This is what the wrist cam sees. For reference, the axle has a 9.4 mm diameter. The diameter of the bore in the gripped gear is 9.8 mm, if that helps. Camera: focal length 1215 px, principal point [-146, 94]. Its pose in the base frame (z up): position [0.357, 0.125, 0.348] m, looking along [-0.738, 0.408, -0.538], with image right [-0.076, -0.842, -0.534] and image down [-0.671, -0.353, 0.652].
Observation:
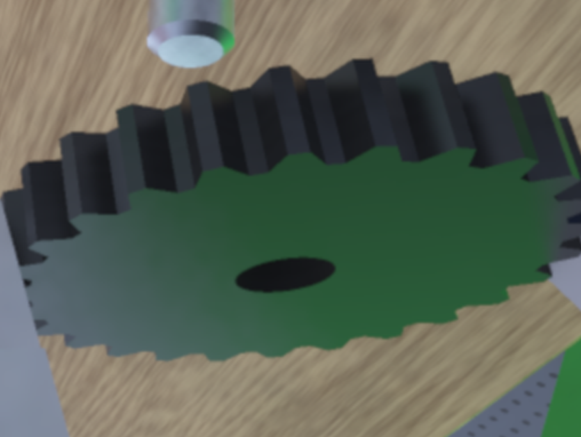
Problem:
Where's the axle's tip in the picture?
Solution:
[190, 51]
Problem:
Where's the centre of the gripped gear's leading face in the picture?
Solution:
[268, 200]
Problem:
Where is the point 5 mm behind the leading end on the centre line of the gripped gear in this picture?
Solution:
[278, 244]
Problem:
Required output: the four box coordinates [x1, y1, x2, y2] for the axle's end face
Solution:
[158, 35, 223, 67]
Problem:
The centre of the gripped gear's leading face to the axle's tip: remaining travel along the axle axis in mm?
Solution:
16.6 mm
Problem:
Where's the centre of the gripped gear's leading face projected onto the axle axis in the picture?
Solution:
[189, 188]
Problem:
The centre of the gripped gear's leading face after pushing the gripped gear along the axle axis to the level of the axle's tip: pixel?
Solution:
[265, 63]
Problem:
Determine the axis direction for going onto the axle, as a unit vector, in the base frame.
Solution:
[0.24, 0.38, -0.89]
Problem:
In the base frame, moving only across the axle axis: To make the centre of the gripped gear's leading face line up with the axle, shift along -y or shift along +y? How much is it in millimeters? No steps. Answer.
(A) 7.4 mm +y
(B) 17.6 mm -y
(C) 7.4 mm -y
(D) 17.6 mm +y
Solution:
A
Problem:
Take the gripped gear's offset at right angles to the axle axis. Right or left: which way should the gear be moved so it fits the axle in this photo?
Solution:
left
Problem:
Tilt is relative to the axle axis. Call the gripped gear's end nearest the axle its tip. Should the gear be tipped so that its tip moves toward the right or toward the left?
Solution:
Its tip should move toward the right.
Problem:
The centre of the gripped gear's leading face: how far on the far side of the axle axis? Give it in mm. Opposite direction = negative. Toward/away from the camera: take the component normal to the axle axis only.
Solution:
2.8
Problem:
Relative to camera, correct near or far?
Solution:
Near
